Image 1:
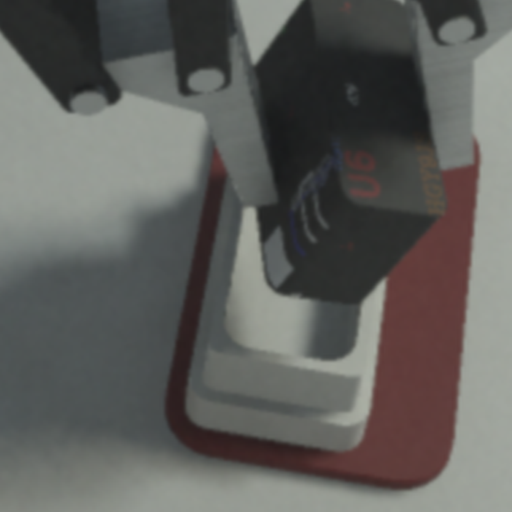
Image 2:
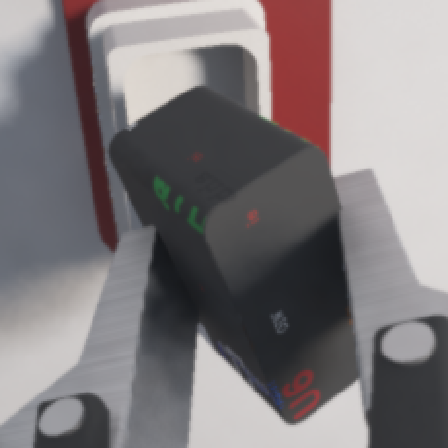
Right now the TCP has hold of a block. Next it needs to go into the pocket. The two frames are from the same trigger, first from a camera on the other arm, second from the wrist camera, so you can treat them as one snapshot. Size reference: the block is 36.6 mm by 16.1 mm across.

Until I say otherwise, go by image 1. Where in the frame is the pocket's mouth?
(304, 239)

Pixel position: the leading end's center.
(301, 189)

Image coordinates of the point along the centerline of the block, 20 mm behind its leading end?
(363, 112)

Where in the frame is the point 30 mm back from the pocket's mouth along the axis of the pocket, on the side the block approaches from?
(328, 116)

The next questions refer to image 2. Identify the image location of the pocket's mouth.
(199, 172)

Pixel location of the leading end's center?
(202, 217)

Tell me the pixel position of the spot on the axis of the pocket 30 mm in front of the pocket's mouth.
(245, 290)

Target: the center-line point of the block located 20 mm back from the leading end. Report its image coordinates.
(284, 285)

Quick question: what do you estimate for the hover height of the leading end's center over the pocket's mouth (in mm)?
12.3 mm

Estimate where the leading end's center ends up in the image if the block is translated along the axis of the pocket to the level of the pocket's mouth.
(187, 175)

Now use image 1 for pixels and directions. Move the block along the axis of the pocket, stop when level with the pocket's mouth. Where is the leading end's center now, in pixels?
(292, 237)

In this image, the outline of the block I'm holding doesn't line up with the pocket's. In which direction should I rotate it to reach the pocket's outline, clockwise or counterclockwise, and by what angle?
Clockwise, 16°.

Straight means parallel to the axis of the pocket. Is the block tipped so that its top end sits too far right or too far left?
right

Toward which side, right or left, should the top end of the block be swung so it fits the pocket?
left

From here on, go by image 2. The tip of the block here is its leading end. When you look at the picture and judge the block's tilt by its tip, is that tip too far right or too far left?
The tip is too far left.

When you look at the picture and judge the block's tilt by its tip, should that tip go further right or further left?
The tip should go further right.
